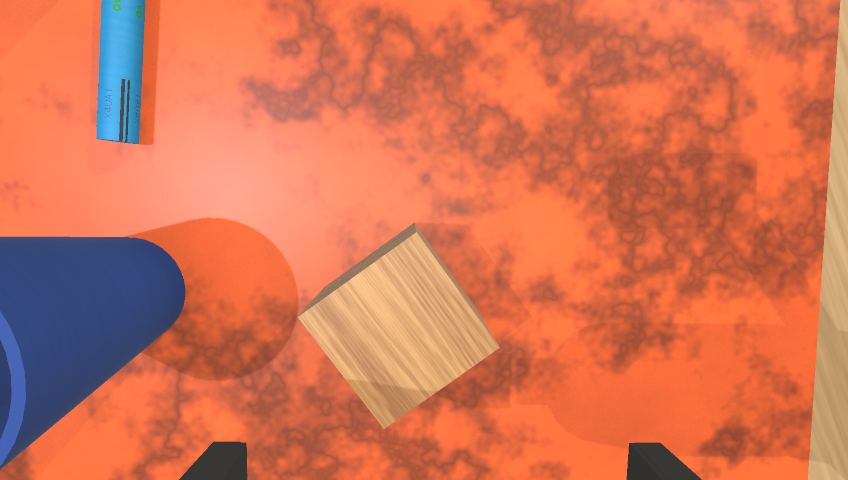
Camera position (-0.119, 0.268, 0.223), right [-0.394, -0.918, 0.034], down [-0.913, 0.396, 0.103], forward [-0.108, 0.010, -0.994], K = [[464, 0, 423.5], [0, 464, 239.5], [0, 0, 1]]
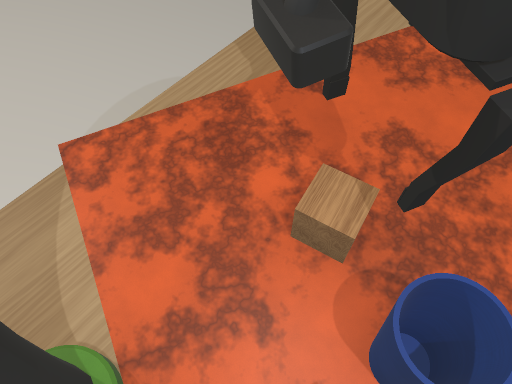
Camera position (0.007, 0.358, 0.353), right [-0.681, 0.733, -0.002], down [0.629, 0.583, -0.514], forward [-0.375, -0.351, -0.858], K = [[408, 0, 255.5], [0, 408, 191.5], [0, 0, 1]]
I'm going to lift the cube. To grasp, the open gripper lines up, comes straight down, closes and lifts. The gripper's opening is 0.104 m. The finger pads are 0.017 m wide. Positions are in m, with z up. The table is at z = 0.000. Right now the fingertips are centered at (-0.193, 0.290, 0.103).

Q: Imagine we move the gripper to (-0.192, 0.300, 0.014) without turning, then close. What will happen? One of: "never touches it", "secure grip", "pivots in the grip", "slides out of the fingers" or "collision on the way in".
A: slides out of the fingers

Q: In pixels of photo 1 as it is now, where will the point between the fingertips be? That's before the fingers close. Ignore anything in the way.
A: (406, 365)

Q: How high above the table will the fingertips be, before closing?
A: 0.014 m

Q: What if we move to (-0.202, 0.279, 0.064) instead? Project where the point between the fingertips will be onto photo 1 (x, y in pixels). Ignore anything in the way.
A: (471, 417)

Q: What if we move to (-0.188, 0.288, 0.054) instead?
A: (432, 379)

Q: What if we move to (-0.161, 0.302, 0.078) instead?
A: (364, 354)

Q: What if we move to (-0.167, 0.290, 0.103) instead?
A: (402, 390)
